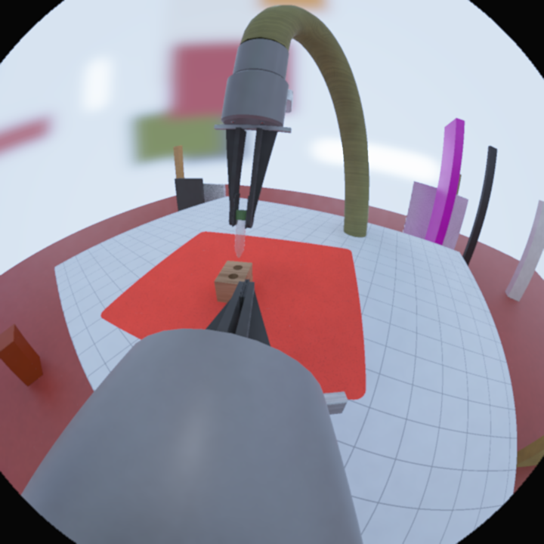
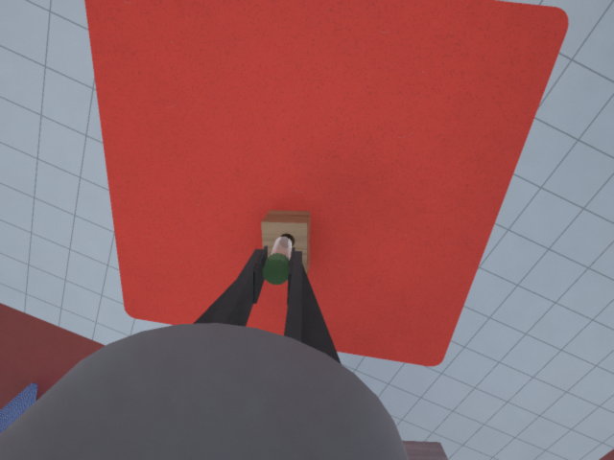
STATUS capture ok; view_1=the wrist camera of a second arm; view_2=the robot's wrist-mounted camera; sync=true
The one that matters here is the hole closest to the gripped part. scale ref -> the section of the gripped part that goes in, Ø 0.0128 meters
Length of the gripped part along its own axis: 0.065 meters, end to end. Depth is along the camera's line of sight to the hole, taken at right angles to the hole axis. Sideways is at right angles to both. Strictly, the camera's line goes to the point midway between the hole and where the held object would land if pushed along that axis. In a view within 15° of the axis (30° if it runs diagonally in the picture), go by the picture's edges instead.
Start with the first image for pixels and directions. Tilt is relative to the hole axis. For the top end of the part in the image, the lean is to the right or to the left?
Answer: right

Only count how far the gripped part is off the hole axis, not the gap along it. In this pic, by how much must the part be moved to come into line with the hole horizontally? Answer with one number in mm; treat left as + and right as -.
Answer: +2 mm

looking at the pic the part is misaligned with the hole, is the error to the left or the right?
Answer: to the right

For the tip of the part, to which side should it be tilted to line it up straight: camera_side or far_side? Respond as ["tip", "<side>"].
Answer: ["tip", "far_side"]

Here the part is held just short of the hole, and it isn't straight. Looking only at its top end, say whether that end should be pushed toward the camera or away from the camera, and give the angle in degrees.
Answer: Toward the camera, 5°

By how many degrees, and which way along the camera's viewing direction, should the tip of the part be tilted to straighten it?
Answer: 5° away from the camera

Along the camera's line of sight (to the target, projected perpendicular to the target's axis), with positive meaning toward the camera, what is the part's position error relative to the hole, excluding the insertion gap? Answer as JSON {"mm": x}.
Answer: {"mm": -5}
